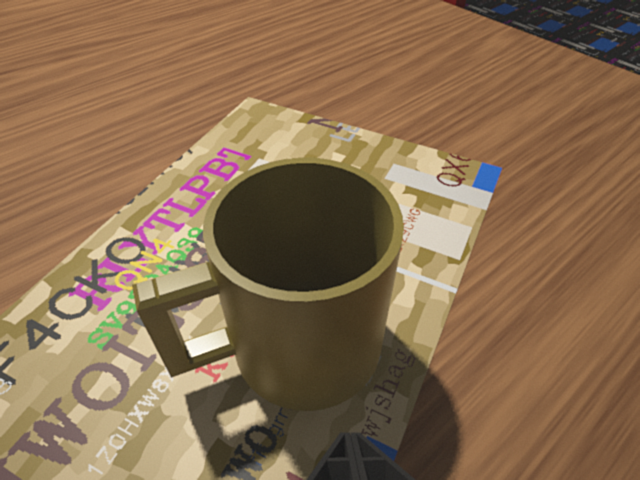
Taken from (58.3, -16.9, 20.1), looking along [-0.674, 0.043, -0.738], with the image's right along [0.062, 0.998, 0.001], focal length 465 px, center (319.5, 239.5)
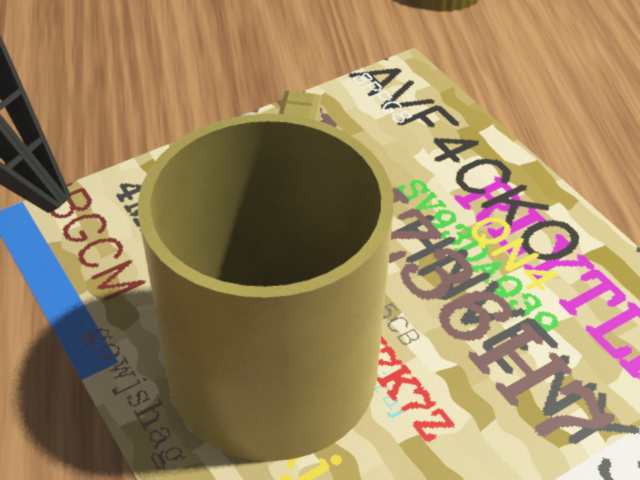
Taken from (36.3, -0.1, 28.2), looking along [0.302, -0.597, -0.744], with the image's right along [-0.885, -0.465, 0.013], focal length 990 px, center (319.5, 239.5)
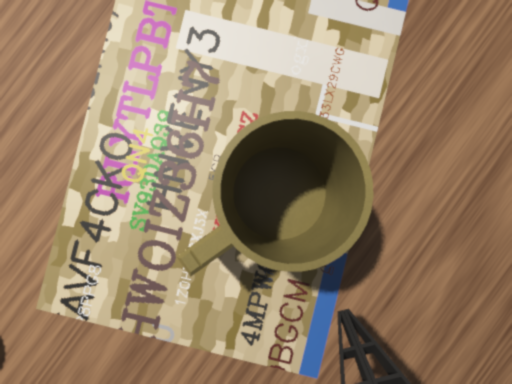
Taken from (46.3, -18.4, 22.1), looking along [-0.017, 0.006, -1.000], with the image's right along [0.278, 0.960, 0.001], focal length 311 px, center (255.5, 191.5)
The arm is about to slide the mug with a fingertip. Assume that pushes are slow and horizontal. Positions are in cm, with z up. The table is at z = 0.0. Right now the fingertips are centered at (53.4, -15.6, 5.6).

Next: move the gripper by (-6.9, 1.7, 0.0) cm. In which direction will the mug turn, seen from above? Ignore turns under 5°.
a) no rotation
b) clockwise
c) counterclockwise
c

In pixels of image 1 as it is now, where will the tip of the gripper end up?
(374, 265)

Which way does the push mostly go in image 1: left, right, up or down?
up

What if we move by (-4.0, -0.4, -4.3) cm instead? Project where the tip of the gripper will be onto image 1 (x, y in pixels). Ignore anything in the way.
(326, 385)

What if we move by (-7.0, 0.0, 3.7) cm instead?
(333, 197)

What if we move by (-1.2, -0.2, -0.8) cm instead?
(338, 416)

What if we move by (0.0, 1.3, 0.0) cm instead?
(391, 442)
